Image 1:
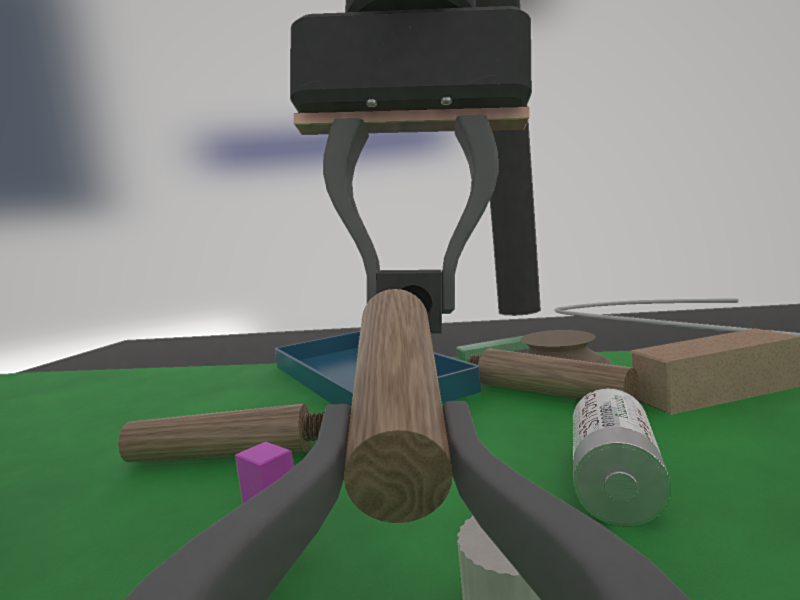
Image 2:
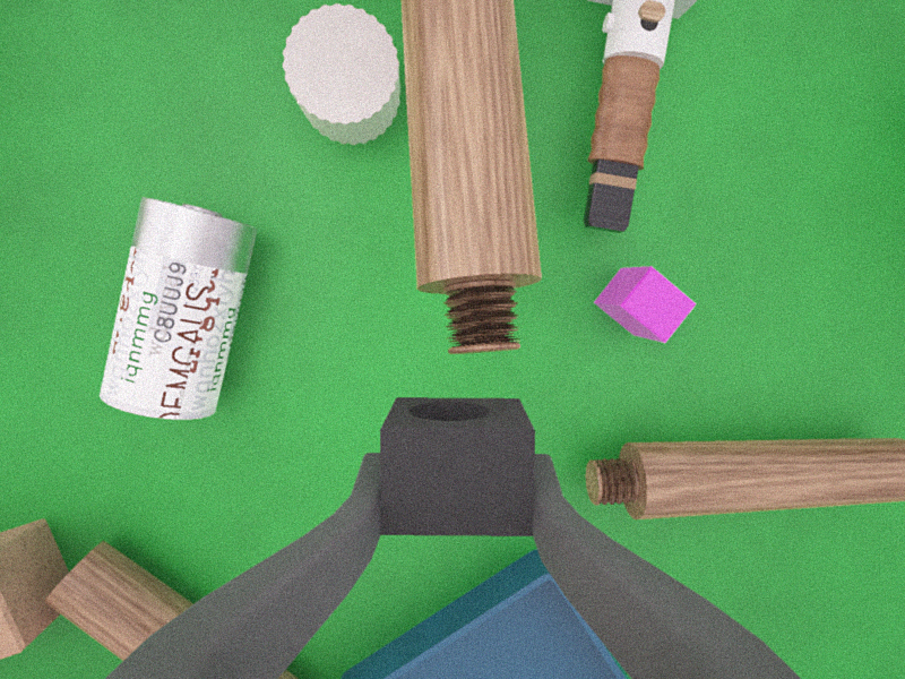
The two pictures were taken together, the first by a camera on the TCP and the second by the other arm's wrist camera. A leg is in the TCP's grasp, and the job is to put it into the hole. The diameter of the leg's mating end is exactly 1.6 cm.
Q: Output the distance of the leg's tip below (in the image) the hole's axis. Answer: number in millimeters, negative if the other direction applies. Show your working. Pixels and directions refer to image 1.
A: Tip at (394, 310), hole at (412, 304)
Gap along the axis ≈ 12.6 mm
Pushed straight in, it lands at (396, 306)
Its miss has a component of 1.9 px down in the image
Scale that way ≈ 2.21 px/mm
Offset = 1.9 / 2.21 = 0.9 mm
=> 0.9
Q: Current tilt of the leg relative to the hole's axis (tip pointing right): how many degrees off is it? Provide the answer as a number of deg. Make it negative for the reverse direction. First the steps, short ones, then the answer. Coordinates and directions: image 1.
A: Tip at (394, 310)
50 mm back along its center line: (395, 356)
If it were straight, that would be at (382, 332)
The difference has a component of 13.0 px right
At about 3.03 px/mm, that's 13.0 / 3.03 = 4.3 mm
Its back end leans asin(4.3 / 50) = 5° that way, so its tip points left
=> -5
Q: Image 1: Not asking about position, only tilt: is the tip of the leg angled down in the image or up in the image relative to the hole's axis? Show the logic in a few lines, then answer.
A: Tip at (394, 310)
50 mm back along its center line: (395, 356)
If it were straight, that would be at (382, 332)
The difference has a component of 24.4 px down in the image
At about 2.99 px/mm, that's 24.4 / 2.99 = 8.2 mm
Its back end leans asin(8.2 / 50) = 9° that way, so its tip points up in the image
=> Up
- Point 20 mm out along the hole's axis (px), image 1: (410, 310)
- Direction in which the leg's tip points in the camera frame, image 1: [-0.03, -0.30, 0.95]
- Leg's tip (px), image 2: (484, 351)
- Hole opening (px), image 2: (449, 410)
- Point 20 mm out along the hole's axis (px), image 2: (450, 316)
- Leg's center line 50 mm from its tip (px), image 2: (466, 119)
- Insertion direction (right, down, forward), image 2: [-0.01, 0.99, 0.13]
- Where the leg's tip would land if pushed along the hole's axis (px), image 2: (483, 409)
